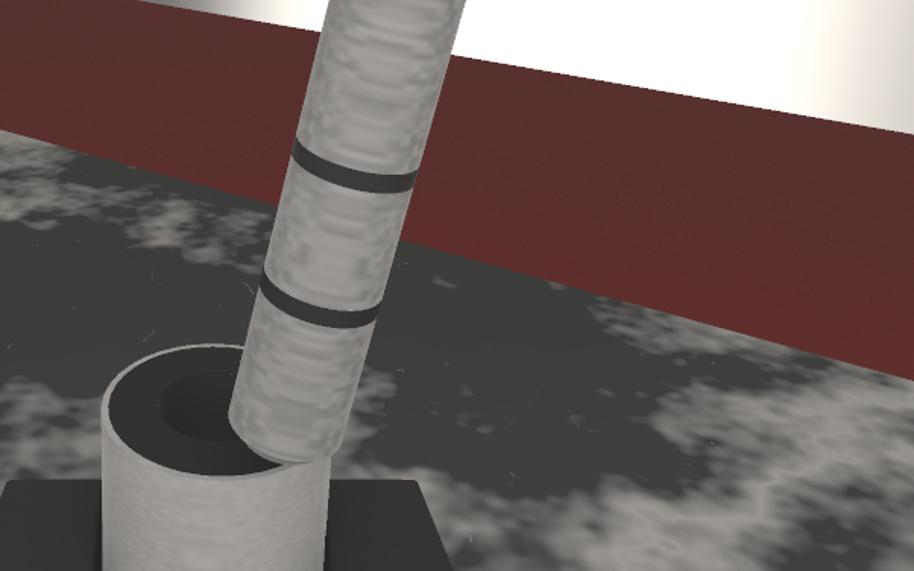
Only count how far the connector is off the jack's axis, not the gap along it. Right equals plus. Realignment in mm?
-3.7 mm

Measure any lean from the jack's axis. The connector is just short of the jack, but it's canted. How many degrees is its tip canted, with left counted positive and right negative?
+10°

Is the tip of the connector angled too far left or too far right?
Too far left

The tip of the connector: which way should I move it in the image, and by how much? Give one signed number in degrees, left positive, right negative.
-10°

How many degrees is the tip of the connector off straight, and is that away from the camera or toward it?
2°, toward the camera

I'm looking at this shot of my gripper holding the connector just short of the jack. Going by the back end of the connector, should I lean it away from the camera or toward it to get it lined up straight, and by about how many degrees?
Toward the camera, 2°

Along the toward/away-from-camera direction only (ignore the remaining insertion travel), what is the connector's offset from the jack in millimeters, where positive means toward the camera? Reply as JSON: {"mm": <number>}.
{"mm": 4.4}

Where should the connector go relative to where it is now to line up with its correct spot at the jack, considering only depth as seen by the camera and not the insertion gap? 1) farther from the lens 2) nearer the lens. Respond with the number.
1

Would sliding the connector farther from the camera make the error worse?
No
